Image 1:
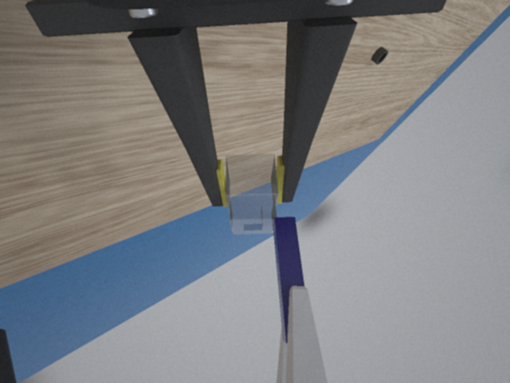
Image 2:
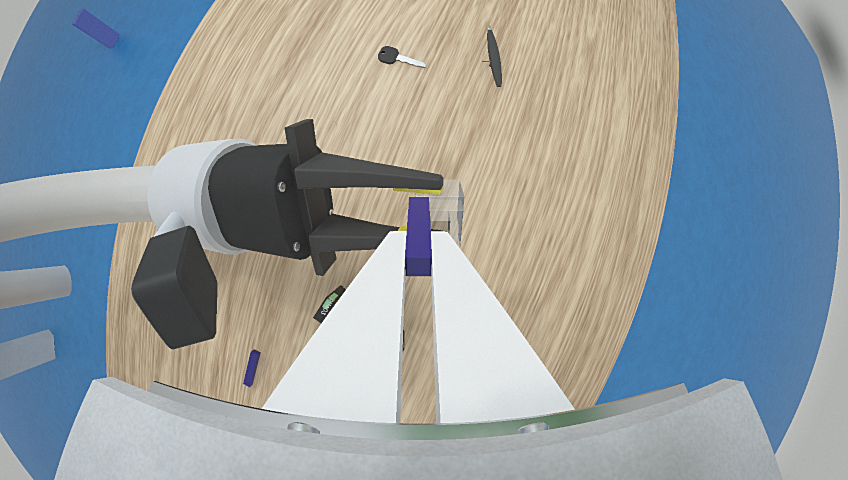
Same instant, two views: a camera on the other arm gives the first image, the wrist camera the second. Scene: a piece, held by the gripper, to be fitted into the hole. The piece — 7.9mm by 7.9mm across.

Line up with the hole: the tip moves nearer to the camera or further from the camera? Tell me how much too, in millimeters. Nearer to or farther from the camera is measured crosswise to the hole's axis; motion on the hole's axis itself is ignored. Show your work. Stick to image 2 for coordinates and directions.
Image 2: tip at [419, 205], hole at [440, 229]
Image 1: tip at [283, 220], hole at [253, 227]
Let g be the gap along the axis, d the offset away from image 2's camera, and s the offset to the right in image 2
s ≈ -8.4 mm
In image 2 it looks -10.6 mm out along the axis: 0.51 g + 0.86 d + 0.05 s = -10.6
In image 1 it looks -2.2 mm out along the axis: 0.94 g + 0.01 d + 0.34 s = -2.2
Solving: g = 0.8 mm, d = -12.3 mm
=> Further, 12.3 mm
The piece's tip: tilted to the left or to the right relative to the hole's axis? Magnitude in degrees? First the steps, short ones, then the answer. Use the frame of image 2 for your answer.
Tip at [419, 205]
30 mm back along its center line: [418, 246]
If it were straight, that would be at [418, 246]
The difference has a component of 0.0 px to the right
At about 3.07 px/mm, that's 0.0 / 3.07 = 0.0 mm
Its back end leans asin(0.0 / 30) = 0° that way
=> 0 degrees
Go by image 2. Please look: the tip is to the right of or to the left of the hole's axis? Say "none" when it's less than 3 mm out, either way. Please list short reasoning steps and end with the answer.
Tip at [419, 205], hole at [440, 229]
Gap along the axis ≈ 0.8 mm
Pushed straight in, it lands at [419, 204]
Its miss has a component of 20.0 px to the left
Scale that way ≈ 2.39 px/mm
Offset = 20.0 / 2.39 = 8.4 mm
=> Left
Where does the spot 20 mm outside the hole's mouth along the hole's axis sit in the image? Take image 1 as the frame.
[255, 275]
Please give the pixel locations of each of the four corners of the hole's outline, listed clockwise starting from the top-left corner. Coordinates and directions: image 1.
[243, 224], [263, 223], [262, 230], [243, 230]
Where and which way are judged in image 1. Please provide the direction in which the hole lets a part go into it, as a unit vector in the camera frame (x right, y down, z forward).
[-0.04, -0.89, 0.45]
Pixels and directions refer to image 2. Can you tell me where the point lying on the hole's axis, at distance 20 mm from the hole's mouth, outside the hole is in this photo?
[443, 256]
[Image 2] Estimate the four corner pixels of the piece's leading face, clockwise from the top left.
[410, 197], [427, 197], [427, 212], [410, 212]
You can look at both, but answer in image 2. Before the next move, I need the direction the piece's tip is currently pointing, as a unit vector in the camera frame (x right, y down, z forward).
[-0.01, -0.54, 0.84]
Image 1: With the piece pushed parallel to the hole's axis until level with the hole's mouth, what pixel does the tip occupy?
[283, 218]
